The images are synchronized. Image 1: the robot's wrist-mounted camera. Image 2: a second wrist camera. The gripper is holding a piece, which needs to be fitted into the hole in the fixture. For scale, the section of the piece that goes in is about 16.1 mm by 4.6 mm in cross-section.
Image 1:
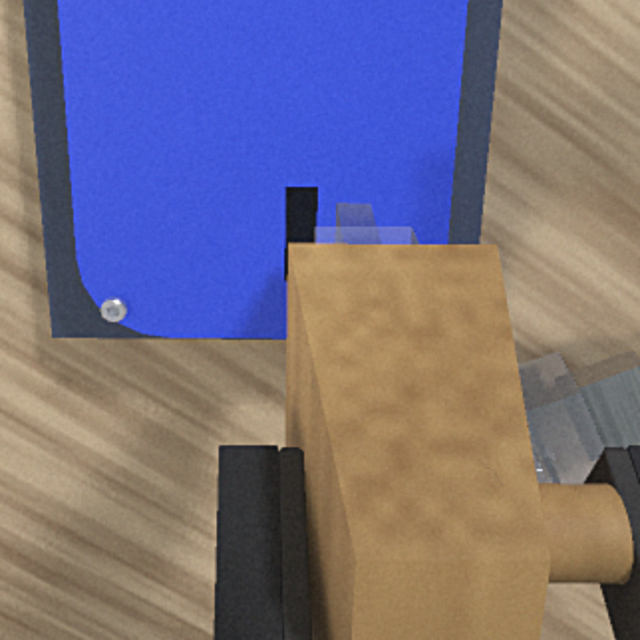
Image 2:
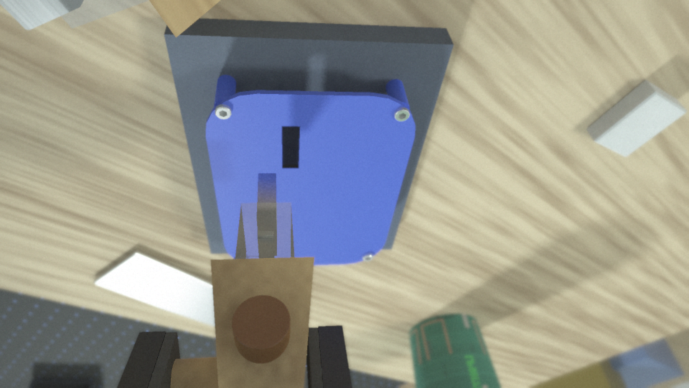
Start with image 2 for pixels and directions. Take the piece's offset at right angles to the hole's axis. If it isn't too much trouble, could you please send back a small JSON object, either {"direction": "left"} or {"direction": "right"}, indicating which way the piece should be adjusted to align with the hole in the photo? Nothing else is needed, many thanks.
{"direction": "right"}
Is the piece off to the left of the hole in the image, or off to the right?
It's off to the left.
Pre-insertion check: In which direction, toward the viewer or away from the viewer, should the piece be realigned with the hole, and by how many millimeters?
Toward the viewer, 4 mm
